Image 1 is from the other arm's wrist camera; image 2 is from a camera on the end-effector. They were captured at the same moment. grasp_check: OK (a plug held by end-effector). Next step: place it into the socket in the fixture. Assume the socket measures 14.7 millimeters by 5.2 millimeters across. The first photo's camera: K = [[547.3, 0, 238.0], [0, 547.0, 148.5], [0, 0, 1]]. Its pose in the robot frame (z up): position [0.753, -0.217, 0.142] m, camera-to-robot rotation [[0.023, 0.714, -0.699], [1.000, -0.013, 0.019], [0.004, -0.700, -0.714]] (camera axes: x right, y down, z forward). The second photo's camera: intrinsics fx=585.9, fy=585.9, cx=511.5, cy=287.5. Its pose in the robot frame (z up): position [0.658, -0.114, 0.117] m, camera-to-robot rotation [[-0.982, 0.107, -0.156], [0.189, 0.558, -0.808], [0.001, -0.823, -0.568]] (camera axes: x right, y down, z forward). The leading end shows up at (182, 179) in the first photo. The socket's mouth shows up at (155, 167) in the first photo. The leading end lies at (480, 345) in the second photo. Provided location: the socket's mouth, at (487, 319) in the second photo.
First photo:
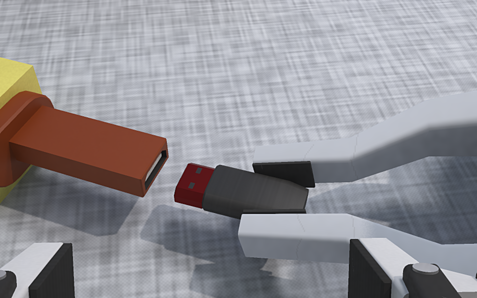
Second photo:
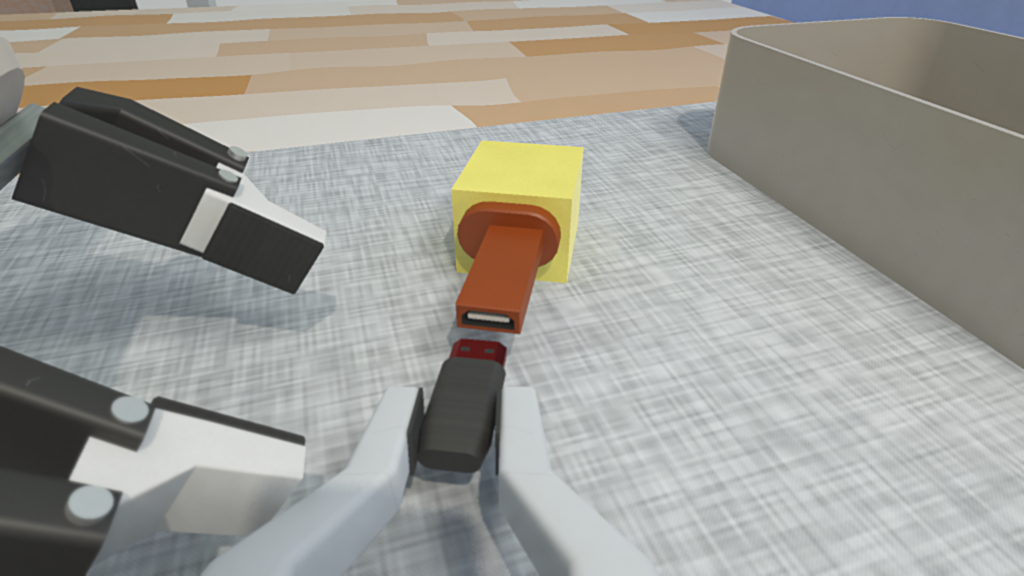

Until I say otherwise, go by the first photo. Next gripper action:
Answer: Shift the plug 1.3 mm up in the image and 1.5 mm closer to the camera. Then guide it straight in.
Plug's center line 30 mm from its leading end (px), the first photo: (279, 203)
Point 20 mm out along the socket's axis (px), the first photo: (217, 185)
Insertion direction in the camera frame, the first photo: [-0.94, -0.25, 0.24]
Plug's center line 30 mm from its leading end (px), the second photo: (456, 434)
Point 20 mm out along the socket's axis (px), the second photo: (470, 369)
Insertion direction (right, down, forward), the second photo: [0.18, -0.56, 0.81]
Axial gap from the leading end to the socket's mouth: 8.6 mm
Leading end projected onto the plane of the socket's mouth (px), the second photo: (487, 325)
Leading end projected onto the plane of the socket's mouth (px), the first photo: (156, 172)
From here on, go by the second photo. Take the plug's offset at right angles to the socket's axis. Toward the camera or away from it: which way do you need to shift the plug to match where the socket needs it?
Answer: Toward
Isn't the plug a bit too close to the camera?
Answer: No
